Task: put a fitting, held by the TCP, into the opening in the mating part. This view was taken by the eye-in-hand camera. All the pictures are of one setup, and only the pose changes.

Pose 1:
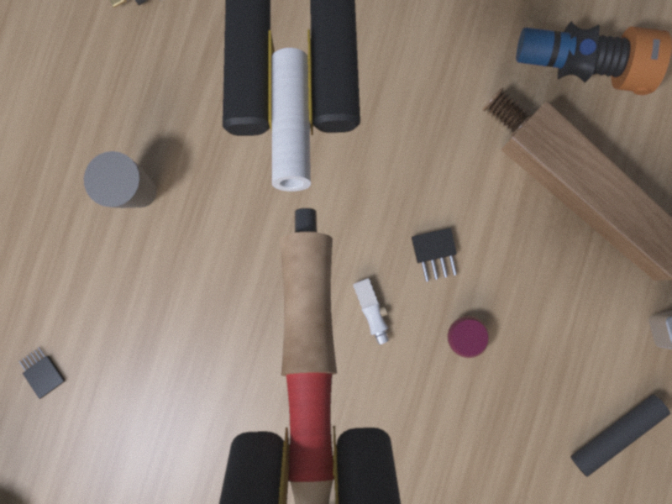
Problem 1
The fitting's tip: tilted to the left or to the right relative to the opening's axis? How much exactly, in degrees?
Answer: 0°

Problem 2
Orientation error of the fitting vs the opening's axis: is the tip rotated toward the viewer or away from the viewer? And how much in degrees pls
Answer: toward, 2°

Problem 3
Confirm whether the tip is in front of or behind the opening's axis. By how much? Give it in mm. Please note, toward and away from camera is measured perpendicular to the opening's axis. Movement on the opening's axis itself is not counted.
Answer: in front, 1 mm

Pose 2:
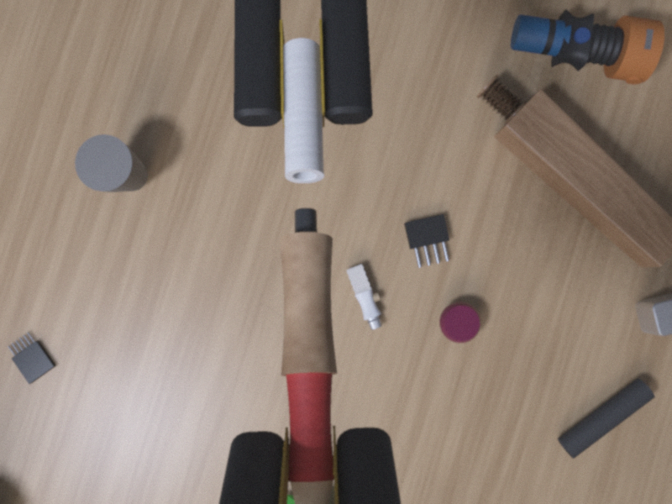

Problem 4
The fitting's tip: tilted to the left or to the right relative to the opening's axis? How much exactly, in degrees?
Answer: 0°

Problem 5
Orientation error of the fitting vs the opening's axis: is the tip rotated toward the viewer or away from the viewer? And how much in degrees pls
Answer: 0°

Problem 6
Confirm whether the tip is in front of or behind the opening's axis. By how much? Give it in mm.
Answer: 0 mm

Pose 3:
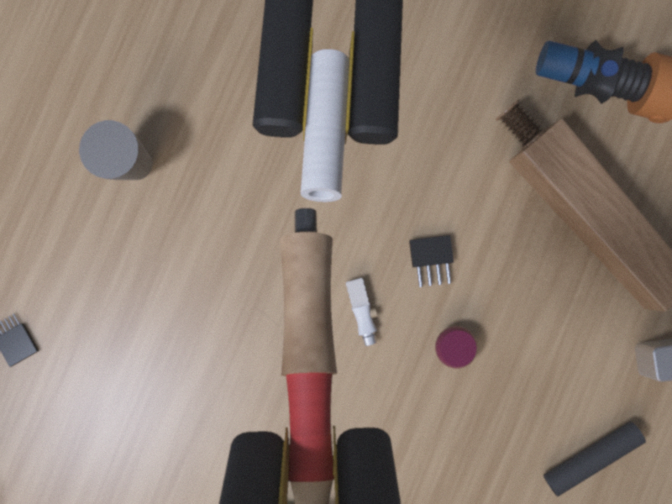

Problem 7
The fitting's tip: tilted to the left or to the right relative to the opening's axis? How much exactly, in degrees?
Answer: left, 5°

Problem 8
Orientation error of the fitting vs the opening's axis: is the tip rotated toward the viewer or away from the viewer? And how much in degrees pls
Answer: 0°

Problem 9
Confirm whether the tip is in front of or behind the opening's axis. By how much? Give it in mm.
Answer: behind, 7 mm

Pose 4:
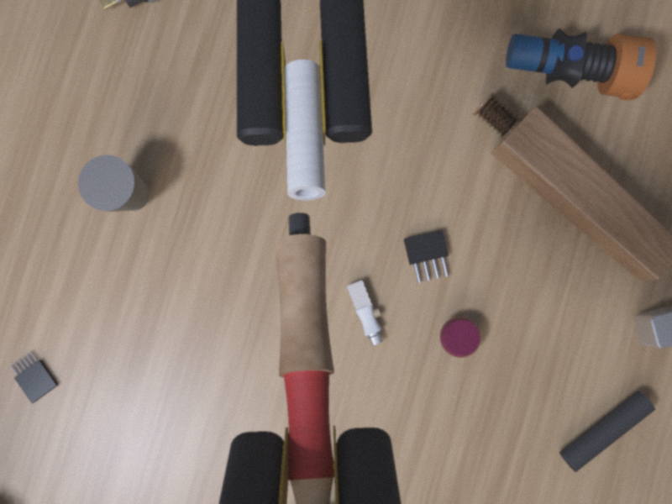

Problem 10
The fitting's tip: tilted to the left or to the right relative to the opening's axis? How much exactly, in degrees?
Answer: left, 1°

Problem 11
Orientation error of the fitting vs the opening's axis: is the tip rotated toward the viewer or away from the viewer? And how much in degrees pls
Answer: away, 3°

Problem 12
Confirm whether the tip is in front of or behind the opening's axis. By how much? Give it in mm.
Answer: 0 mm
